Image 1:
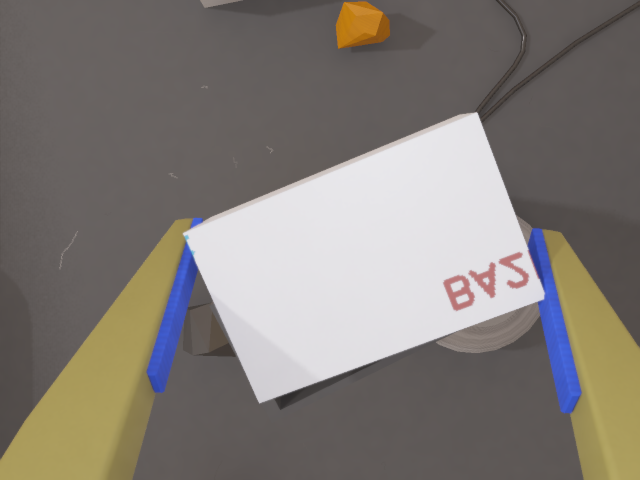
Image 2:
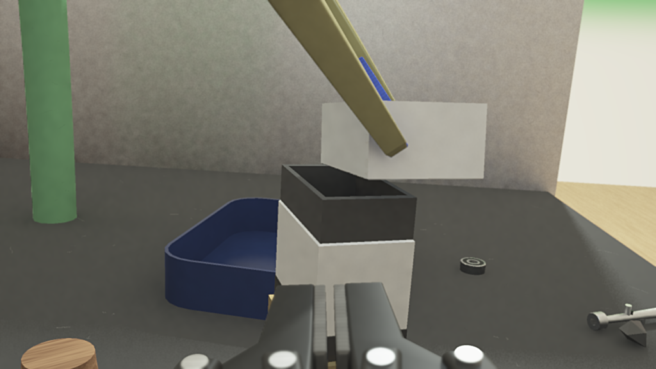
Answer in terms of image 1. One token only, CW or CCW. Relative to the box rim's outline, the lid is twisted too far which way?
CW

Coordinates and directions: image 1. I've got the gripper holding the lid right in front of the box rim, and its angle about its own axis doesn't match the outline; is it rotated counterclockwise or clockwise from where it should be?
It's rotated 4° clockwise from where it should be.

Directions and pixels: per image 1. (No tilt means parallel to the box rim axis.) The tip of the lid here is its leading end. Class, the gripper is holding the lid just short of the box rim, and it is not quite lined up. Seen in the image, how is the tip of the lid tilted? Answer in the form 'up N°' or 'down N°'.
up 3°

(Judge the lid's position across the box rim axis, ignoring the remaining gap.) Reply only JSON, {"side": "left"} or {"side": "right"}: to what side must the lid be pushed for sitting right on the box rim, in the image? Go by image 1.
{"side": "left"}

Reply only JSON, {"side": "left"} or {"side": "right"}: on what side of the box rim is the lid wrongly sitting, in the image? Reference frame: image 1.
{"side": "right"}

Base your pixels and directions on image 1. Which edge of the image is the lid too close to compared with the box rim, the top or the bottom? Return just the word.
top

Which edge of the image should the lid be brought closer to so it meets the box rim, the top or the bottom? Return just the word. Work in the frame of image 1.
bottom

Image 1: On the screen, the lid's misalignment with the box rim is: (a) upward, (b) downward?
(a) upward

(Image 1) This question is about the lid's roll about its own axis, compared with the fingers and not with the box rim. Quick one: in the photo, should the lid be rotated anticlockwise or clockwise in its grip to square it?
It should be rotated clockwise in its grip.

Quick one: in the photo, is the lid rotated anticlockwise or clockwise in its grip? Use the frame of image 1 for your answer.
It's rotated anticlockwise in its grip.

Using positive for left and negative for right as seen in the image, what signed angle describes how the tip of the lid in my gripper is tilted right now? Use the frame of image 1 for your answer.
-6°
